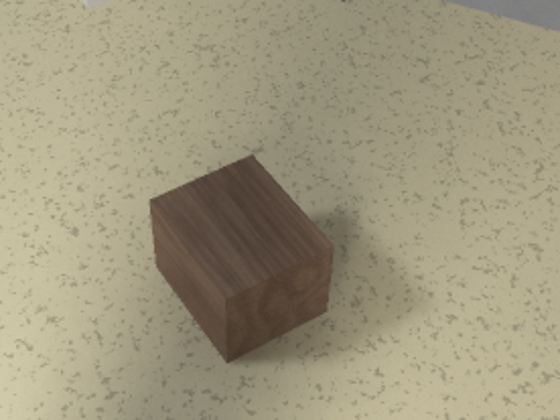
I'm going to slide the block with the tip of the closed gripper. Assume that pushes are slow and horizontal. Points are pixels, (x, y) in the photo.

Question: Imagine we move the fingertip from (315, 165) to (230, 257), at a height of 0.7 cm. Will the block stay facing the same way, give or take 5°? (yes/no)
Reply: no
